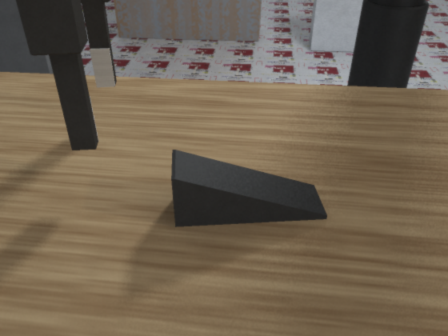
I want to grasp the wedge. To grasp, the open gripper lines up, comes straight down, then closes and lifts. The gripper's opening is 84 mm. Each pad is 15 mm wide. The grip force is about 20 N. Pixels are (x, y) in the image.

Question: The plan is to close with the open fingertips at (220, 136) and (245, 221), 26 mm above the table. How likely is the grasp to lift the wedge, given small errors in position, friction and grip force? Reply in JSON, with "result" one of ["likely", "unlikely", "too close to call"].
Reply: {"result": "too close to call"}
